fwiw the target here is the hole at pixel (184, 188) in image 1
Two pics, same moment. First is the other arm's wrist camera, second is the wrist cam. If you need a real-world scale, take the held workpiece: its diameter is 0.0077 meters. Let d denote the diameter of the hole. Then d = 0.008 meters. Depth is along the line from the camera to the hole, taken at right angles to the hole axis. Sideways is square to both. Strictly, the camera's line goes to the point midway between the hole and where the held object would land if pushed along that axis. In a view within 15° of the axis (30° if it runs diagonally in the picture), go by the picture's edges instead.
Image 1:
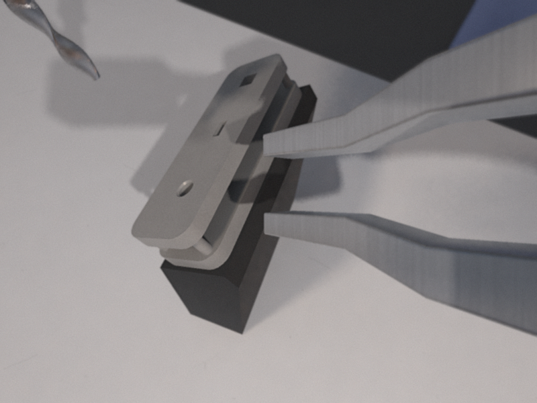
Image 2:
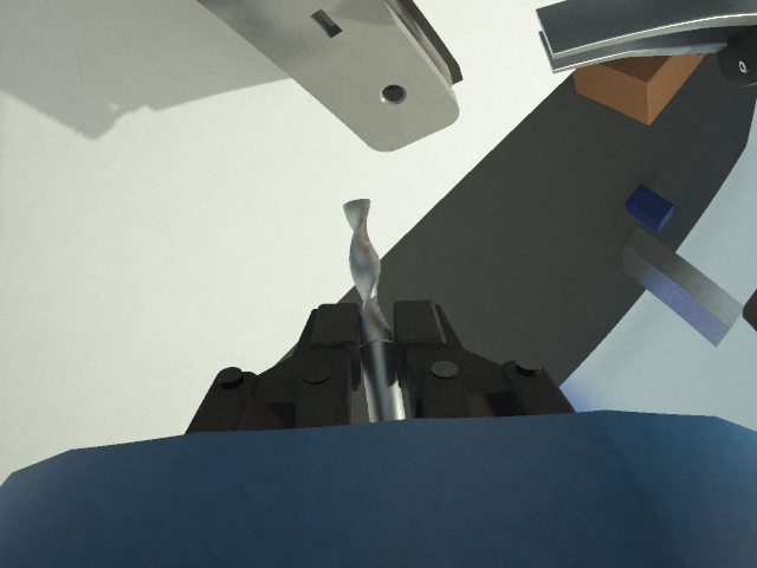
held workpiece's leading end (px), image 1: [96, 77]
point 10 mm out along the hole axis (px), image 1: [169, 173]
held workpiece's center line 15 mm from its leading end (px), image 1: [60, 42]
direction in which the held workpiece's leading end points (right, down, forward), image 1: [0.45, 0.54, 0.71]
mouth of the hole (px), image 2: [393, 94]
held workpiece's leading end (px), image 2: [356, 203]
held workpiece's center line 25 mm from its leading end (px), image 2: [368, 288]
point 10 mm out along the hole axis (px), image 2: [395, 113]
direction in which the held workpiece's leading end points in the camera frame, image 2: [-0.14, -0.90, 0.41]
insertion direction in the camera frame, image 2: [-0.04, -0.91, 0.42]
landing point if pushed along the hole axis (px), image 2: [355, 82]
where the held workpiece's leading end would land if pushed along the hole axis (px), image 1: [187, 168]
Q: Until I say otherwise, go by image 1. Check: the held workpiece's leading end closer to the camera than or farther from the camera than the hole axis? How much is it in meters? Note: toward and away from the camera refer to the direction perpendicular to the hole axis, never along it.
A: 0.0127 m farther
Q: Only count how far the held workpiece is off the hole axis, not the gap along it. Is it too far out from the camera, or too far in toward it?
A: Too far out from the camera, 12.7 mm.
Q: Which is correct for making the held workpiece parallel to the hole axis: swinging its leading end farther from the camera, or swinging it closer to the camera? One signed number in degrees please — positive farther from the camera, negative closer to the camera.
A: -6
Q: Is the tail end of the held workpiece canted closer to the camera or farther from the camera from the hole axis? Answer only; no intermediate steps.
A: closer
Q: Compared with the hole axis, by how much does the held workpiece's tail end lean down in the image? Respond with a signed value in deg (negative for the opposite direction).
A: 1
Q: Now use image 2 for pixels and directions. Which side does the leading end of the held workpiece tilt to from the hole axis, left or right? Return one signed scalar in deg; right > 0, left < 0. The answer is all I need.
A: -6
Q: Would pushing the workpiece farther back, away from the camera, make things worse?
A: No
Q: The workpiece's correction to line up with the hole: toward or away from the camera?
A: Away
